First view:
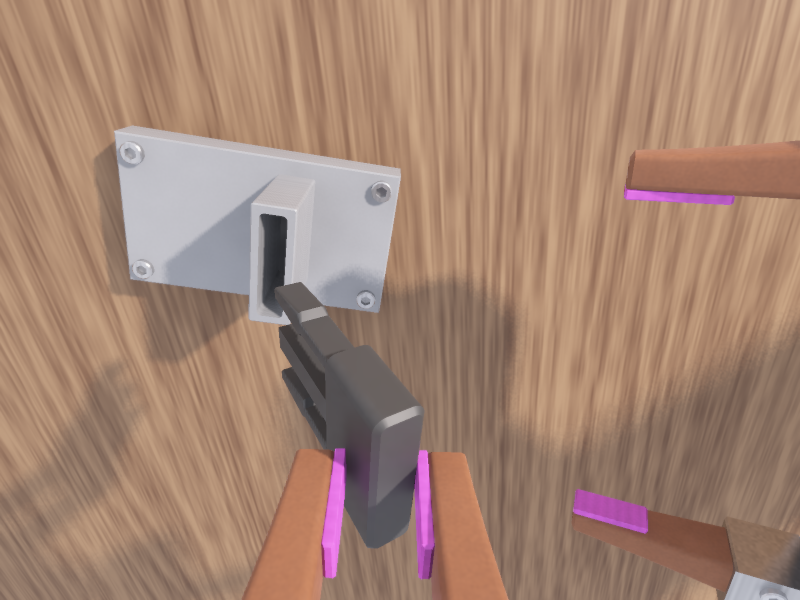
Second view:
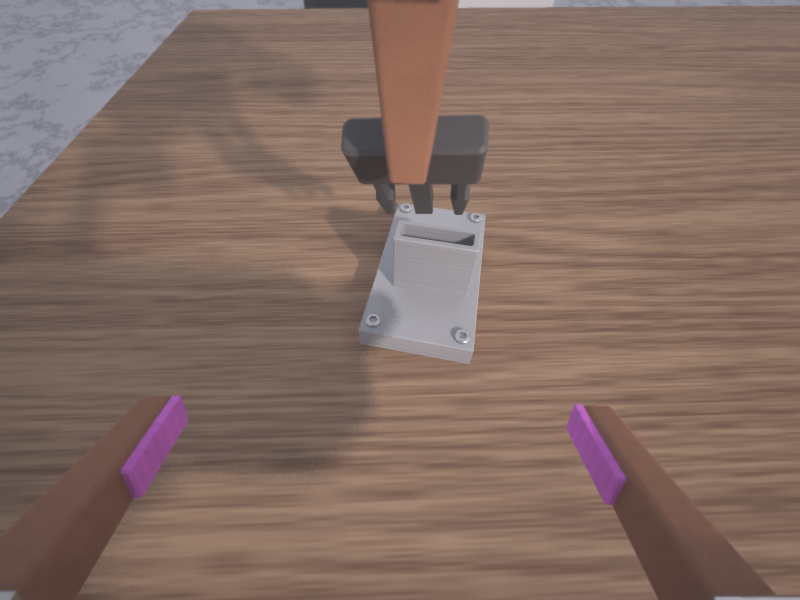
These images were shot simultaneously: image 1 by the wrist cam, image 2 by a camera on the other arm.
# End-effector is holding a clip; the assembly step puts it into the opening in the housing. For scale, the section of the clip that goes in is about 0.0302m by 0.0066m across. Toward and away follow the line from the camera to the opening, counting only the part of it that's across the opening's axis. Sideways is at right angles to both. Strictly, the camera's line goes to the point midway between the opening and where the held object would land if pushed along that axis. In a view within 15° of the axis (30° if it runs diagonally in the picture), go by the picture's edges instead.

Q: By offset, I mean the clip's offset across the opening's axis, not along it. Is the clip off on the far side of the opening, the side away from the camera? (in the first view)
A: Yes
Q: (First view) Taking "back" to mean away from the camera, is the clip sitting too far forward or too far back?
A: too far back
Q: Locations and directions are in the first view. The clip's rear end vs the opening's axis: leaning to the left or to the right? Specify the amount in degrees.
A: right, 30°
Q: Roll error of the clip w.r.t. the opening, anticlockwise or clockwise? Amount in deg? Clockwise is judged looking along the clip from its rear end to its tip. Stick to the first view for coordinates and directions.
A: anticlockwise, 7°
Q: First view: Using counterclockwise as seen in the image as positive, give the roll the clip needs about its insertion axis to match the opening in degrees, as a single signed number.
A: -7
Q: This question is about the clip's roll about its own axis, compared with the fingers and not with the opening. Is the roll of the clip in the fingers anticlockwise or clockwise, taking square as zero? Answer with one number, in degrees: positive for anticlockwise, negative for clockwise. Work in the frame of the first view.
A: -2
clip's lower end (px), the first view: (291, 332)
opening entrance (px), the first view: (271, 268)
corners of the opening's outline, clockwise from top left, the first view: (259, 212), (287, 217), (282, 318), (256, 315)
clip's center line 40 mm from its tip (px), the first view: (370, 450)
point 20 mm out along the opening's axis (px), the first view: (252, 302)
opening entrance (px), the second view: (437, 234)
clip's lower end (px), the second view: (424, 205)
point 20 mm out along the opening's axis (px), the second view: (442, 196)
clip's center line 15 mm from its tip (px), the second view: (421, 189)
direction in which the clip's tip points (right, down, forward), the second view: [0.13, 0.14, 0.98]
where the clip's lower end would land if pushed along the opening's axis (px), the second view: (420, 250)
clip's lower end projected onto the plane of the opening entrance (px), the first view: (307, 290)
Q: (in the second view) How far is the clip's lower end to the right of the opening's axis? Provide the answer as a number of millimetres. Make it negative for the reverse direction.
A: -6.0
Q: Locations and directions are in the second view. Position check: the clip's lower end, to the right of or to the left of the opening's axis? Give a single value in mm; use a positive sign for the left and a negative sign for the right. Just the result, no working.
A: 6.0
